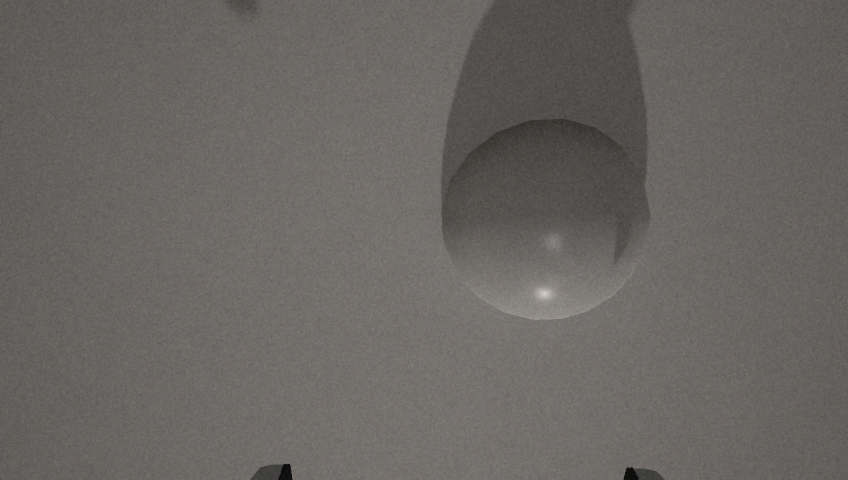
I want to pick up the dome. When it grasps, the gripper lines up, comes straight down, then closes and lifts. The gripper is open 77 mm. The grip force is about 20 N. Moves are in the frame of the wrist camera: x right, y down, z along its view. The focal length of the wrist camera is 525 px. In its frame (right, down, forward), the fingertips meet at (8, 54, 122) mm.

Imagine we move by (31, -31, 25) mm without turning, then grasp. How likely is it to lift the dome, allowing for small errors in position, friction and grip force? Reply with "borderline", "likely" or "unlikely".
unlikely

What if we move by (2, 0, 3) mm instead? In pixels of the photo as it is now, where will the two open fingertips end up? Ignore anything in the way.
(301, 468) and (625, 471)

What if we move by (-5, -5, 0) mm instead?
(270, 449) and (601, 453)

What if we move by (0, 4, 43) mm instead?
(326, 423) and (571, 426)
